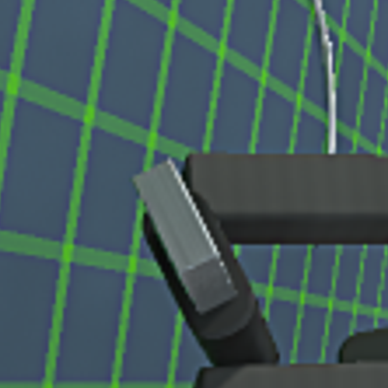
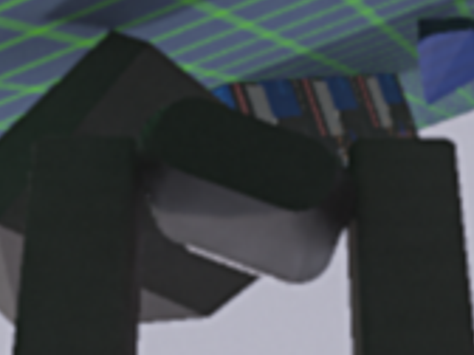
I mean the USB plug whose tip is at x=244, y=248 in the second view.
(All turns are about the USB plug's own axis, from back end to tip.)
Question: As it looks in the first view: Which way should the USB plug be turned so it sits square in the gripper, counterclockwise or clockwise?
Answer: clockwise
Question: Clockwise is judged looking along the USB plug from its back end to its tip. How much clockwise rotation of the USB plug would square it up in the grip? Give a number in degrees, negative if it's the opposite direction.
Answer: -21
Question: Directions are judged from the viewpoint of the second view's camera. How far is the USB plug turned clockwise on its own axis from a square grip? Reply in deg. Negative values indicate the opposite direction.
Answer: 21
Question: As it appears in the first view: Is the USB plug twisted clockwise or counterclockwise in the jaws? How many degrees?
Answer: counterclockwise, 21°
